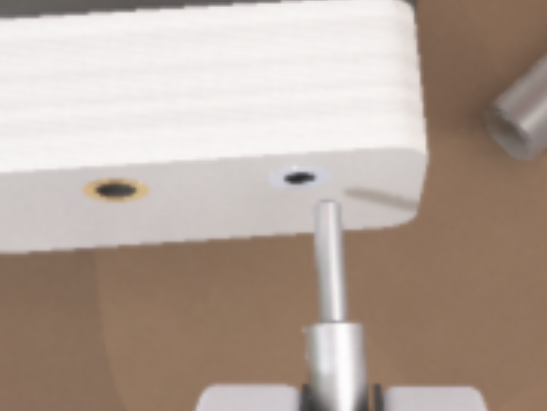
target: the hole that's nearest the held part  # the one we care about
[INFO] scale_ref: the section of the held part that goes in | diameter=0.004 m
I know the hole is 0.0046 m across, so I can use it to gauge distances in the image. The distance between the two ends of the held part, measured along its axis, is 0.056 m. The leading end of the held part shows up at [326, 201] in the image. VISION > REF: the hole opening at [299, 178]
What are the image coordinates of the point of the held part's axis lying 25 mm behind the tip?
[337, 376]
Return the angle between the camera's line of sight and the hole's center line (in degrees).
69°
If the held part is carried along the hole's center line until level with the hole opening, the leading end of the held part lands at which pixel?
[325, 184]
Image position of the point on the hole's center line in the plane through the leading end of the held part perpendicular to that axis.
[300, 195]
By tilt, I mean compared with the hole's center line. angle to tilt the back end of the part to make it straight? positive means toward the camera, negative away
+6°
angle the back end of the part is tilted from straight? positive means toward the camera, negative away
-6°
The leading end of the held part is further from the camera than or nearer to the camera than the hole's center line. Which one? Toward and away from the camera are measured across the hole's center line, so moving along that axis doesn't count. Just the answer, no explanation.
Further
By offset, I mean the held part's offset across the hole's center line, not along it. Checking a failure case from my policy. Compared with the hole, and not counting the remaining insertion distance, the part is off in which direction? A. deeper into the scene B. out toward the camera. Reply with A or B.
A
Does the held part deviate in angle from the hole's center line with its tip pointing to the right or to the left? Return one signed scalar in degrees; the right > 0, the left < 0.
1
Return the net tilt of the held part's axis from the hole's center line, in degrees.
6°
